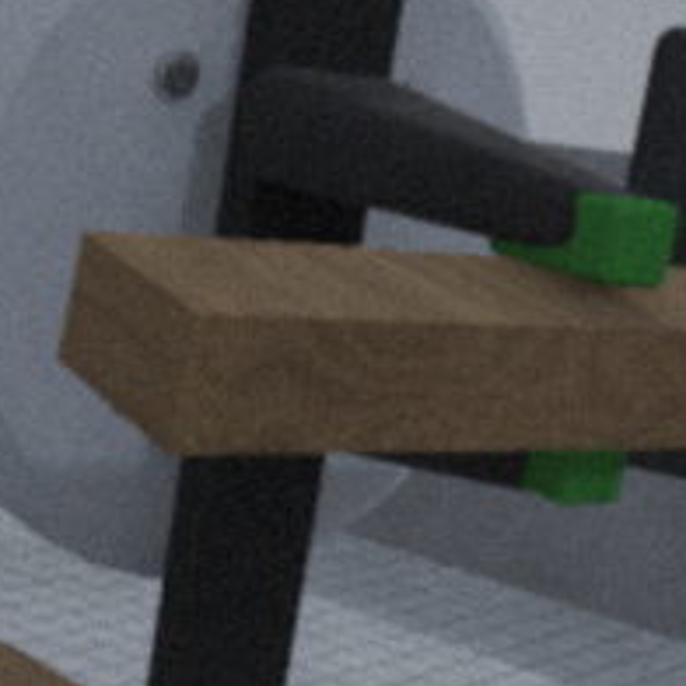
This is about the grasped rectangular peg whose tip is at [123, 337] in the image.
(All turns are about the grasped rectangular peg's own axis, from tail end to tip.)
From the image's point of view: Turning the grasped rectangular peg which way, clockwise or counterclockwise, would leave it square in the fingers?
Counterclockwise
